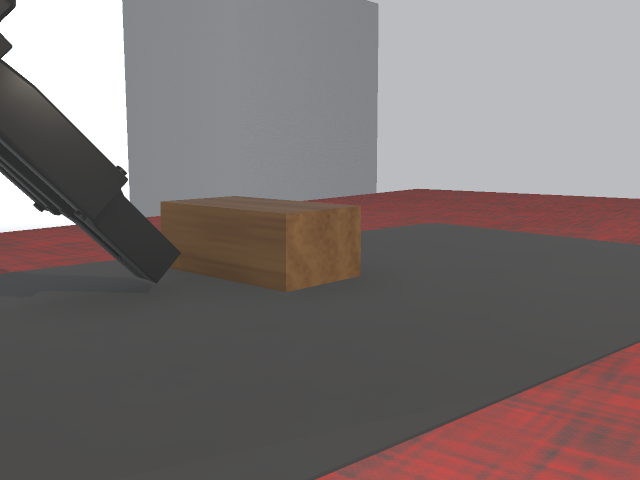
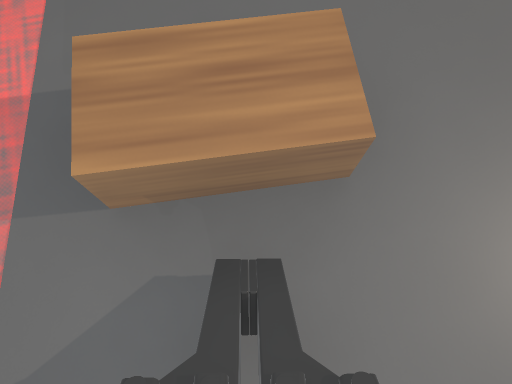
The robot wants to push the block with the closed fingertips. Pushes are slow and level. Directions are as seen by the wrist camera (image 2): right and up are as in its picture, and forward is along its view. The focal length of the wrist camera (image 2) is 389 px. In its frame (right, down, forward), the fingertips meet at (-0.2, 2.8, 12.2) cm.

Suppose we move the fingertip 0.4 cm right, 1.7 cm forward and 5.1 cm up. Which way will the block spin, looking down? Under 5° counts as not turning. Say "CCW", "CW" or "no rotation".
CCW
